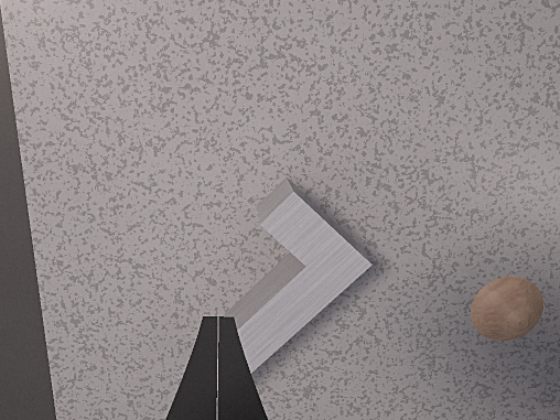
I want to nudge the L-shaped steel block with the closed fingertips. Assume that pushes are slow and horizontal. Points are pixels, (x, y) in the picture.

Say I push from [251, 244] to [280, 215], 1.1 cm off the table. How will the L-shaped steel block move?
It slides, and turns clockwise by about 10° (seen from above).
